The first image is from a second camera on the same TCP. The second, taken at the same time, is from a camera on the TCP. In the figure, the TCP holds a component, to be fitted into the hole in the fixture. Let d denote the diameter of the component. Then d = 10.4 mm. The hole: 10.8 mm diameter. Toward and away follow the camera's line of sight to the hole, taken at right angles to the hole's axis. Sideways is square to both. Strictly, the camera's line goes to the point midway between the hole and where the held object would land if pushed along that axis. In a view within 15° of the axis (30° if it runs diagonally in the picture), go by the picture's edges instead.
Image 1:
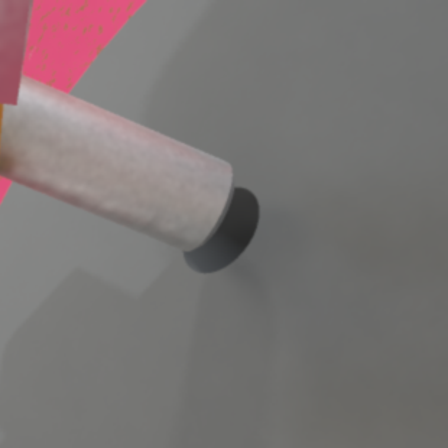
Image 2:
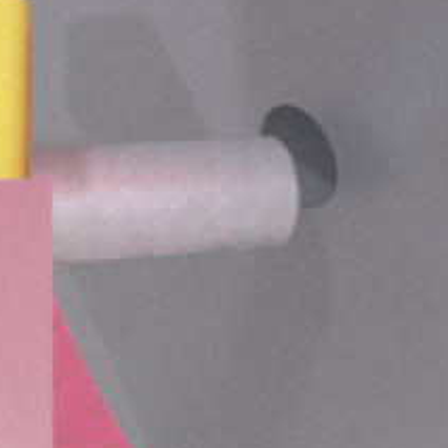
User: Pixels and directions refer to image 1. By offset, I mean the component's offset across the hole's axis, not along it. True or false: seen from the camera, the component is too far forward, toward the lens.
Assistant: True

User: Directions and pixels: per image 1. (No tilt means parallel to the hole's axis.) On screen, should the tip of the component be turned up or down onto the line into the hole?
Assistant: down

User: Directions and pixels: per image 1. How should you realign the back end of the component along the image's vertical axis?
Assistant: Tilt it up

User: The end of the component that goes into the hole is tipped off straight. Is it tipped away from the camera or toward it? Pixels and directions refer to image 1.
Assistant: toward

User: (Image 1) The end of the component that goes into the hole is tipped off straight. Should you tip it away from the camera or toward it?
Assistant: away

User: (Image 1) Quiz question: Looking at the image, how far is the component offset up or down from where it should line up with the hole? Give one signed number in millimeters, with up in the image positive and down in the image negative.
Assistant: +1.4 mm
